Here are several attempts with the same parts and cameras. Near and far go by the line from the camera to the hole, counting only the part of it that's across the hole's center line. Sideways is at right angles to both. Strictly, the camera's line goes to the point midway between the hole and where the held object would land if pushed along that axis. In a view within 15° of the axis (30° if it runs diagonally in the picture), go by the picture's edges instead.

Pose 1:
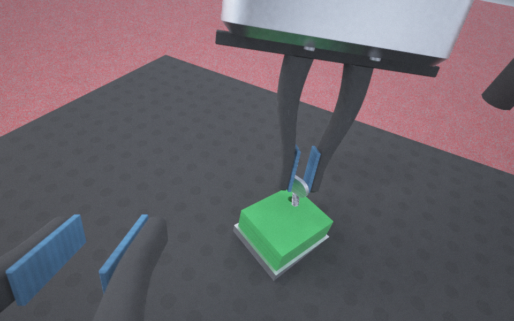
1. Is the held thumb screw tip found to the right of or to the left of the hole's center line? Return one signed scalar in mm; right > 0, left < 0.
4

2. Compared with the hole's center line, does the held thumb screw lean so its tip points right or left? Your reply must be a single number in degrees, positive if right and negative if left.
11
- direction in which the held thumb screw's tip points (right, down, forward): [0.02, 0.81, 0.59]
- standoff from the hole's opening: 5 mm

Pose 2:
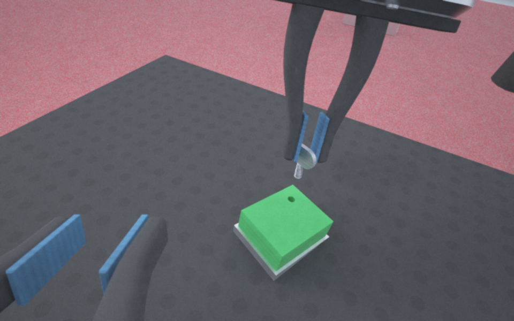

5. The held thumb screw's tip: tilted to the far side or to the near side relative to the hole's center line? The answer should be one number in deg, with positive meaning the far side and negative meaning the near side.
1

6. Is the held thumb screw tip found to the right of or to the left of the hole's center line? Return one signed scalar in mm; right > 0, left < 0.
-1

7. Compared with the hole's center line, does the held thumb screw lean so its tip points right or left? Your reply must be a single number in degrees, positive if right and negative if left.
4
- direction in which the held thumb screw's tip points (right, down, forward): [-0.11, 0.77, 0.63]
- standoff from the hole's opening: 27 mm

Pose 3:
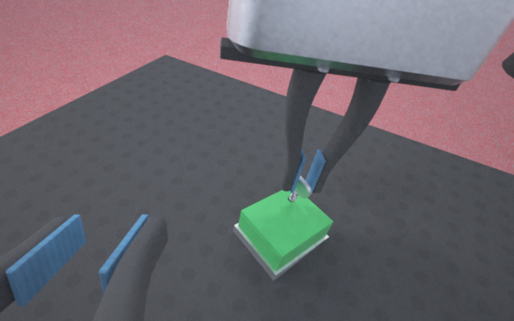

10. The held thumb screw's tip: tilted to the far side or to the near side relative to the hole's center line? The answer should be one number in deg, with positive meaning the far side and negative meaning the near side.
11

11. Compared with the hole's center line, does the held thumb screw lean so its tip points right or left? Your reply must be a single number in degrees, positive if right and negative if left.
-4
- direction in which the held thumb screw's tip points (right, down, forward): [-0.18, 0.61, 0.77]
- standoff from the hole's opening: 4 mm

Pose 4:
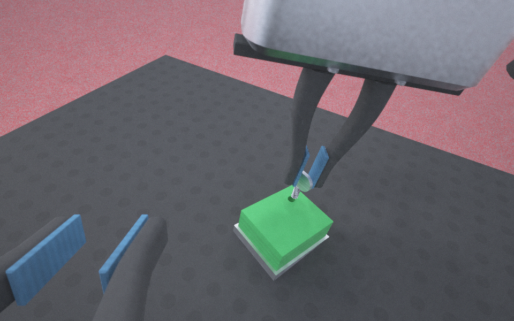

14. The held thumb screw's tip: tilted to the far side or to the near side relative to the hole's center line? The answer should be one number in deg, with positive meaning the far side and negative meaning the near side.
0

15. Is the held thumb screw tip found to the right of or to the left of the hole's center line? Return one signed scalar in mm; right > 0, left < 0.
1

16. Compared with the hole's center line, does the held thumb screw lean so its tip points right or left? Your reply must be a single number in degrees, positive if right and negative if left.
0
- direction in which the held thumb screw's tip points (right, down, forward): [-0.18, 0.76, 0.62]
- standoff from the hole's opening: 3 mm

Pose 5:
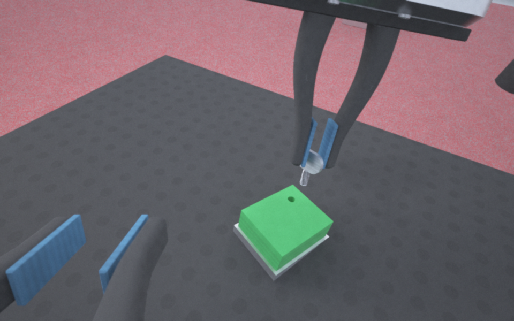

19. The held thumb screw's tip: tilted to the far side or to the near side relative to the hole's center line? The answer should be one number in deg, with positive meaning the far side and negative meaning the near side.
-10

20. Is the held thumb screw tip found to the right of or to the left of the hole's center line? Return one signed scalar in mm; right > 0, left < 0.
4

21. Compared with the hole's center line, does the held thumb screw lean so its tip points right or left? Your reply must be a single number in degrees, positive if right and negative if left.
4
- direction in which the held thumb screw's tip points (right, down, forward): [-0.16, 0.87, 0.47]
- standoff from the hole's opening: 25 mm

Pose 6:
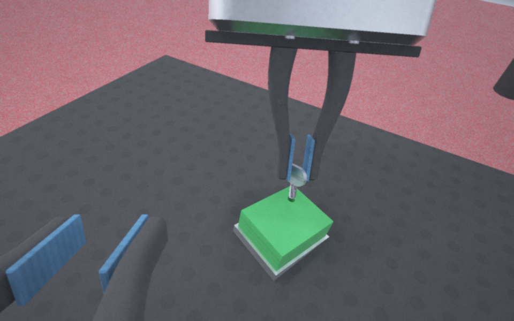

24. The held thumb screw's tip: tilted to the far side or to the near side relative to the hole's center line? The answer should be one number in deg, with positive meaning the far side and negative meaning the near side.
-14

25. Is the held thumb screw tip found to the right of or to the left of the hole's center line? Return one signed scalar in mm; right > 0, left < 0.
0

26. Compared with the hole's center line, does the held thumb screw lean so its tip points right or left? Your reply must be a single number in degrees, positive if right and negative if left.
11
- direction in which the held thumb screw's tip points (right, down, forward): [-0.07, 0.92, 0.39]
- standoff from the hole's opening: 6 mm

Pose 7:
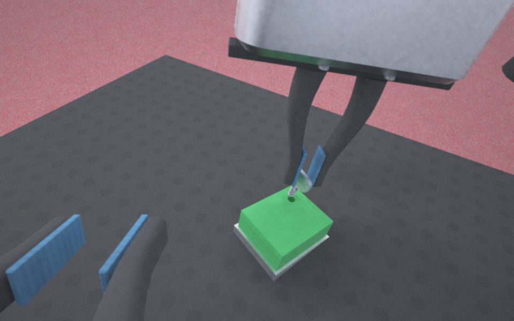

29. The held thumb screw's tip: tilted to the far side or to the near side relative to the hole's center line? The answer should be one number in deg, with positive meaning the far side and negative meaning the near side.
4

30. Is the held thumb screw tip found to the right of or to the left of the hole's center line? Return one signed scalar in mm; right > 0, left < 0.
-2

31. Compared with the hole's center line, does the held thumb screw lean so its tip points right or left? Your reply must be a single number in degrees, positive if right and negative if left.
-9
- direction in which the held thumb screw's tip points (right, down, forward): [-0.30, 0.65, 0.70]
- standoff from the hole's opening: 1 mm

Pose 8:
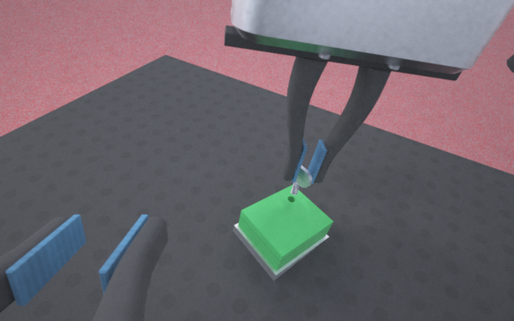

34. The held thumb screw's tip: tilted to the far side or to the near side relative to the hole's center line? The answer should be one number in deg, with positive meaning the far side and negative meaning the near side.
0

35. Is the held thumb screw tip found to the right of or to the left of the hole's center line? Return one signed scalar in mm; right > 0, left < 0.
0

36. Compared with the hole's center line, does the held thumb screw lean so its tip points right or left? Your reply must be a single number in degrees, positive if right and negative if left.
0
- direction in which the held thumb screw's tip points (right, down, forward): [-0.18, 0.76, 0.62]
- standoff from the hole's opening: 7 mm
